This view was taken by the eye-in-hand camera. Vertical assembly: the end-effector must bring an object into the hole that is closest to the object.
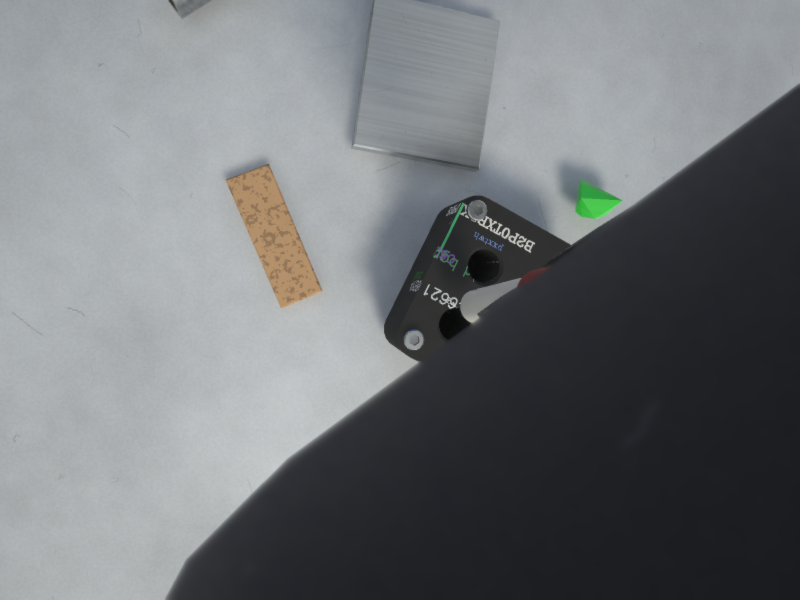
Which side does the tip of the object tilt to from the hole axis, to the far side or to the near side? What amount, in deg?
1° to the near side
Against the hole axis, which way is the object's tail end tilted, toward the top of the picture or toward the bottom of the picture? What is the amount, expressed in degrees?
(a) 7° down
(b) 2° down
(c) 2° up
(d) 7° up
d
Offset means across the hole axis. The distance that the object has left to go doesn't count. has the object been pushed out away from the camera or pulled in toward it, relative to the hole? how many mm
pushed out away from the camera, 1 mm
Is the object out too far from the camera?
Yes
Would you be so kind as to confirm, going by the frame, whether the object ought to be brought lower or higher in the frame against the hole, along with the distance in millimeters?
Lower, 7 mm
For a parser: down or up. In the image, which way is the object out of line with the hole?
up
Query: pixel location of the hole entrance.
[456, 324]
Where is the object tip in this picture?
[475, 306]
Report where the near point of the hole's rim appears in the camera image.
[440, 321]
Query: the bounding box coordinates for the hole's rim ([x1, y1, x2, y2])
[439, 307, 472, 341]
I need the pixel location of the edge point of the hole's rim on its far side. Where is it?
[472, 328]
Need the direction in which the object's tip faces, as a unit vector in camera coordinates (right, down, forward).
[-0.23, 0.09, 0.97]
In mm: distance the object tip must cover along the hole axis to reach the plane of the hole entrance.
10 mm
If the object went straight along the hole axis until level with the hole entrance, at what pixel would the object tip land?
[464, 304]
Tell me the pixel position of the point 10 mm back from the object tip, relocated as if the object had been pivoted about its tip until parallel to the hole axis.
[486, 308]
